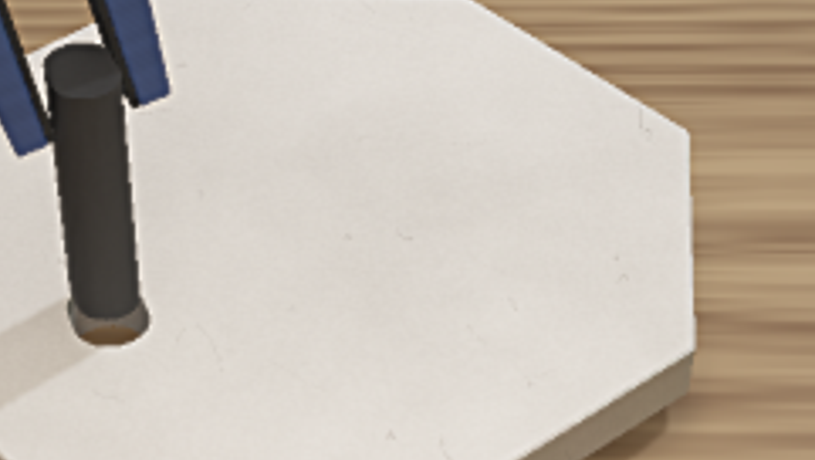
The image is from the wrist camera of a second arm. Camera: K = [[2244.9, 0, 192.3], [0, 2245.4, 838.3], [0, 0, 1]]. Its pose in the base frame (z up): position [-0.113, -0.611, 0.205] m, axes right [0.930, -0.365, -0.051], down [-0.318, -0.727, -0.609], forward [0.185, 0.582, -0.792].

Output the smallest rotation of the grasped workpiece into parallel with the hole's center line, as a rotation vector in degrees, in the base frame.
[0, 0, 0]

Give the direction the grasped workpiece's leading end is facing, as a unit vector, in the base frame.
[0.00, 0.00, -1.00]

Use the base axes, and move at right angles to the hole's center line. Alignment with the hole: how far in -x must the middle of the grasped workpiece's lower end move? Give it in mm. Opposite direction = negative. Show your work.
Move right ≈ 0.2 mm, along [0.96, -0.28, 0.00]
Move away from the camera ≈ -0.9 mm, along [0.28, 0.96, 0.00]
x: 0.2 × 0.96 + -0.9 × 0.28 = -0.1 mm
Answer: 0.1

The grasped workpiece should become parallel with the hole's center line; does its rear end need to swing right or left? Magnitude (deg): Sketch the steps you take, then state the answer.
Leading end at (104, 291)
30 mm back along its center line: (84, 93)
If it were straight, that would be at (84, 93)
The difference has a component of 0.0 px right
At about 8.25 px/mm, that's 0.0 / 8.25 = 0.0 mm
Its rear end leans asin(0.0 / 30) = 0° that way
Answer: 0°

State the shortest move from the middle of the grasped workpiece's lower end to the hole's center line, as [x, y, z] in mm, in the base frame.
[-0.1, -0.9, 0.0]

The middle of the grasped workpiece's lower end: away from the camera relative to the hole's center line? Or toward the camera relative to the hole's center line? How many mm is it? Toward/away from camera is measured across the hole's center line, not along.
Away, 0.9 mm
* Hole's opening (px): (108, 313)
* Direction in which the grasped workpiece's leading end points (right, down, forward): [0.05, 0.61, 0.79]
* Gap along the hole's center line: 3.0 mm
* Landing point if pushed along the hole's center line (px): (106, 309)
